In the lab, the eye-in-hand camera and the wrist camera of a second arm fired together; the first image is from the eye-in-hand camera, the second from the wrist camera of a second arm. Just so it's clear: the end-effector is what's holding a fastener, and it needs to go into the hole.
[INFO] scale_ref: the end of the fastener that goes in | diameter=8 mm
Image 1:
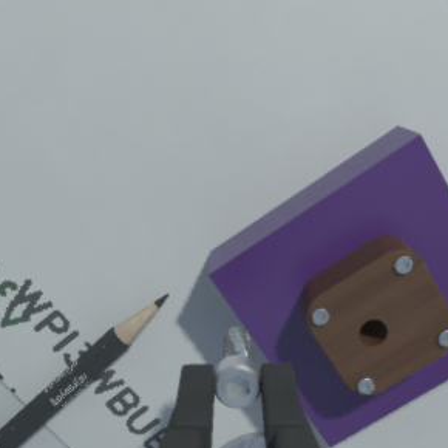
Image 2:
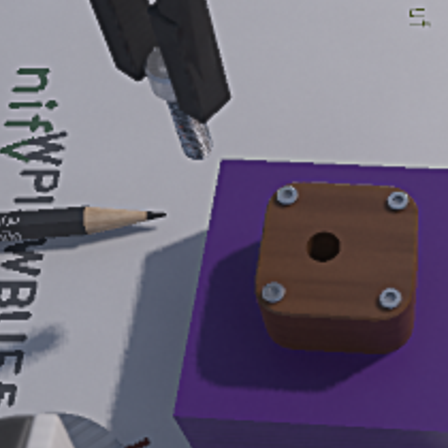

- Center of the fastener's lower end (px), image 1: [236, 338]
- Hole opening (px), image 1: [373, 332]
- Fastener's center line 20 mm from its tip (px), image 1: [237, 363]
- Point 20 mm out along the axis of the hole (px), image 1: [385, 356]
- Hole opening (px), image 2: [323, 246]
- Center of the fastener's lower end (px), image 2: [198, 148]
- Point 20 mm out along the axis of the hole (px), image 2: [316, 206]
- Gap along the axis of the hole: 6 mm
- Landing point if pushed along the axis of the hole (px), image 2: [202, 161]
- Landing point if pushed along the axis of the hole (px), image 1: [236, 331]
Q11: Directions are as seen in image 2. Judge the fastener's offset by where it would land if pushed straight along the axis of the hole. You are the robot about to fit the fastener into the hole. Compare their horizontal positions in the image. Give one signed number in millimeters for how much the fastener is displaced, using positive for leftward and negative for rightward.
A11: +25 mm
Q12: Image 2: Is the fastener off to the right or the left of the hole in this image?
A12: The left
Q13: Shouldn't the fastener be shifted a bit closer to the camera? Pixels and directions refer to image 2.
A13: Yes
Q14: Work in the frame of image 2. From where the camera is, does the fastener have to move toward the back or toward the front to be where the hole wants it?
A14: front
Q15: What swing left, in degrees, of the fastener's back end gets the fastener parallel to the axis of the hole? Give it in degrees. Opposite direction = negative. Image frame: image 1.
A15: 0
